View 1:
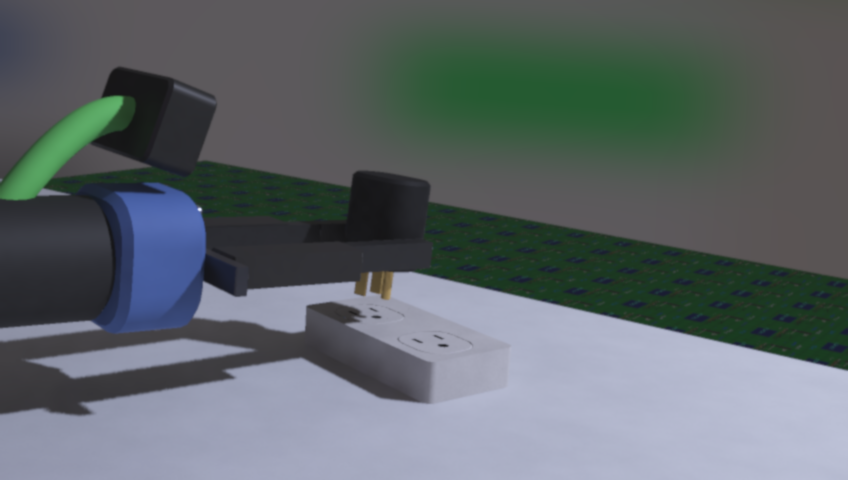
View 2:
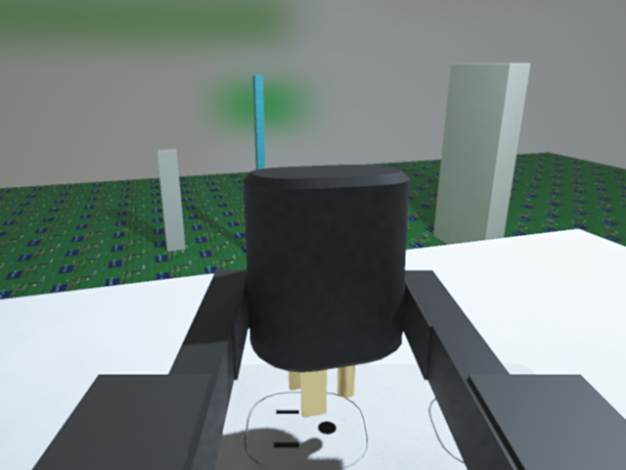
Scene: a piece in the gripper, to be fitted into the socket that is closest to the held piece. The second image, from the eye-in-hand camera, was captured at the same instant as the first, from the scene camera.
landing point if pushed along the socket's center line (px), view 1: [374, 316]
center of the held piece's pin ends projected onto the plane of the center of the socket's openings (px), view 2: [324, 429]
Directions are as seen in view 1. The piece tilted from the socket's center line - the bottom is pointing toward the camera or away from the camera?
toward
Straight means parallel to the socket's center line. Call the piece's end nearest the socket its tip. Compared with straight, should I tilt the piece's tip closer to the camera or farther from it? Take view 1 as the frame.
Farther from the camera.
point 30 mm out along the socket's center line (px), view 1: [372, 255]
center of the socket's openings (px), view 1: [369, 314]
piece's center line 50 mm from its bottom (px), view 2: [325, 212]
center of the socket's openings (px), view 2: [305, 427]
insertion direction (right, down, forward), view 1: [-0.06, 0.98, 0.21]
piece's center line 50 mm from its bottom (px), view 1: [389, 196]
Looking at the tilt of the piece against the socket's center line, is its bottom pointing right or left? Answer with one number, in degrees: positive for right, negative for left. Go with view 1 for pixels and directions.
-4
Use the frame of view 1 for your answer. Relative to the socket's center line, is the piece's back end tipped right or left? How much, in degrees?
right, 4°
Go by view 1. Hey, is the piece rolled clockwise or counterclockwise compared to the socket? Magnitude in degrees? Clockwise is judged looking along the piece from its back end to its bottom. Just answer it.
counterclockwise, 16°
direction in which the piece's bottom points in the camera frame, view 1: [-0.14, 0.98, 0.13]
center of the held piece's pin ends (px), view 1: [375, 296]
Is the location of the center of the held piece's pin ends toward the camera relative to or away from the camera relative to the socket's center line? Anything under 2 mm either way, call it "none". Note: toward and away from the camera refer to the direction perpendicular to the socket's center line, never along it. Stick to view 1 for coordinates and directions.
toward
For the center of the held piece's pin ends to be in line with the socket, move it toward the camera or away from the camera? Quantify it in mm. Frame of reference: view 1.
away, 4.5 mm
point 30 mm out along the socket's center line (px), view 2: [306, 332]
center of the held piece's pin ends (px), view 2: [325, 397]
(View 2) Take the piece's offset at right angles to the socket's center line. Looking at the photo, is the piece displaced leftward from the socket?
No
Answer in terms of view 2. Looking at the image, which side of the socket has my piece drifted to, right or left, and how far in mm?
Right, 5.2 mm
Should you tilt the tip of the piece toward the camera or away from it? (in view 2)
away
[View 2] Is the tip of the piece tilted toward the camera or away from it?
toward
